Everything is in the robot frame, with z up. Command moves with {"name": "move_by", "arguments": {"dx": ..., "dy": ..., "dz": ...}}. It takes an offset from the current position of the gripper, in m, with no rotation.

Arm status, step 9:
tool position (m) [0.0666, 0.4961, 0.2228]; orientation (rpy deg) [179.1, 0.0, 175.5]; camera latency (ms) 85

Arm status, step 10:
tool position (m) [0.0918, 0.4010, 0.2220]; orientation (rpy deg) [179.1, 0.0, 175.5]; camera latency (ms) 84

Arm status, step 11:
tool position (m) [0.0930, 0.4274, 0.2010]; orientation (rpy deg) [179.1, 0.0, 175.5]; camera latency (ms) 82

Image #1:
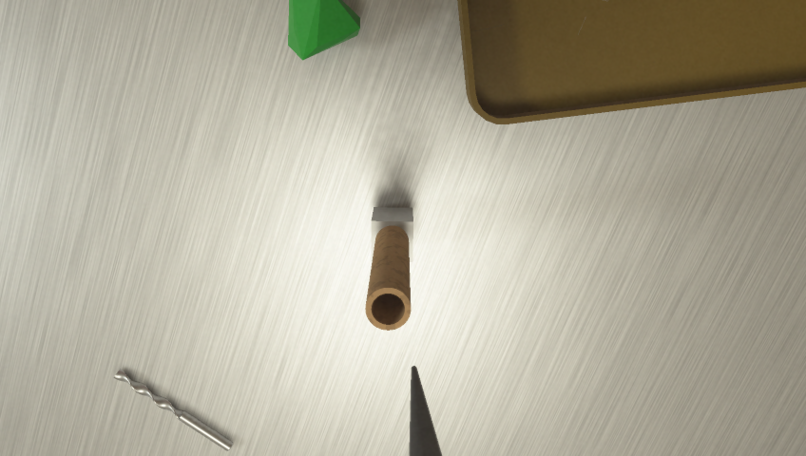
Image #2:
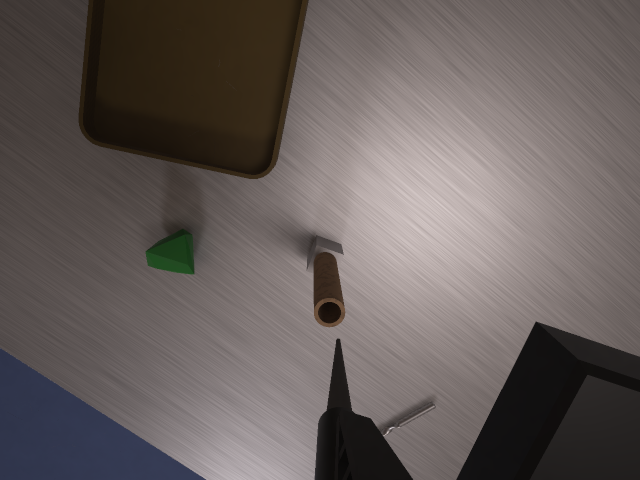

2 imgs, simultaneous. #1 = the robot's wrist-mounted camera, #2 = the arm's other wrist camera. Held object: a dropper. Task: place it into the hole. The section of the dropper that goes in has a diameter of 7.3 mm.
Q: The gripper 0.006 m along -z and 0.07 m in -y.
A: {"name": "move_by", "arguments": {"dx": 0.0000, "dy": -0.0700, "dz": -0.0060}}
